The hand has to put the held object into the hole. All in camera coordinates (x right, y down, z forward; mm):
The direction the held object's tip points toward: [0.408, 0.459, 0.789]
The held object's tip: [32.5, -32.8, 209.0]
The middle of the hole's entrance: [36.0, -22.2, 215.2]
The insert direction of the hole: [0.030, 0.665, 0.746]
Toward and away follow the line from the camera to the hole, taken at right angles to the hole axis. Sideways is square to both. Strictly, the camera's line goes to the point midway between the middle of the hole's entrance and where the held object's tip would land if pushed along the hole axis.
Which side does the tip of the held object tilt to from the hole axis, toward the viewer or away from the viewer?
away
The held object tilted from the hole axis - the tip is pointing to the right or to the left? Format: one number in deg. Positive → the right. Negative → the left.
20
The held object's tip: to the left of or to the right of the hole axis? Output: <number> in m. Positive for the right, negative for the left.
-0.004
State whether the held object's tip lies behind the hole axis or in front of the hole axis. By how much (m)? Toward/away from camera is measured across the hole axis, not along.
behind, 0.003 m
